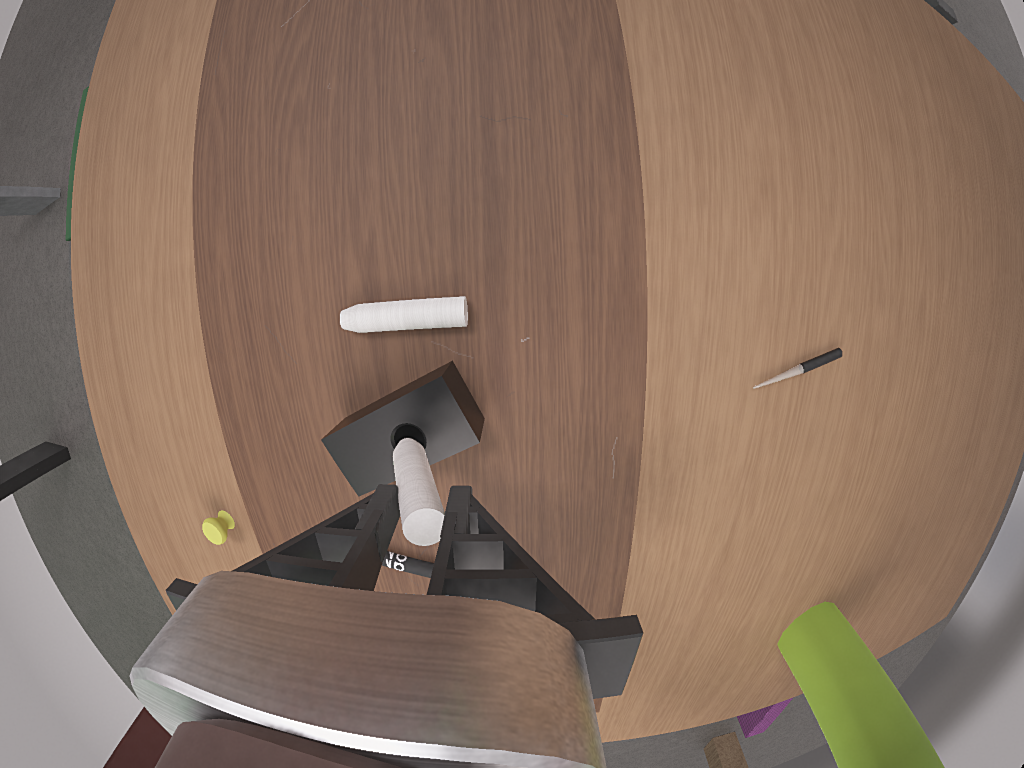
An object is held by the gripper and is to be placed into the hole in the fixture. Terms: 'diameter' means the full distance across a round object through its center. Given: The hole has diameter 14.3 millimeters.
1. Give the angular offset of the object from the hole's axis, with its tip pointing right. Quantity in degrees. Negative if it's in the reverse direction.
-19
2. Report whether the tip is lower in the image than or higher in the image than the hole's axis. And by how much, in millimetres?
lower, 1.3 mm
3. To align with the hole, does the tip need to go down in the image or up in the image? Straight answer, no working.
up
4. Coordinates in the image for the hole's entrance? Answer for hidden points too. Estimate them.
(408, 440)
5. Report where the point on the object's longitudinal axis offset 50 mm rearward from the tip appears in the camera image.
(420, 507)
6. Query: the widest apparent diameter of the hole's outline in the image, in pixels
32 px
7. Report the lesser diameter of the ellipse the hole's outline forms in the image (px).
28 px
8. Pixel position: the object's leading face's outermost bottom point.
(408, 457)
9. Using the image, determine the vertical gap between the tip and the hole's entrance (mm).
4.9 mm
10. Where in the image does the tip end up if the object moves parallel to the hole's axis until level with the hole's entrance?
(410, 443)
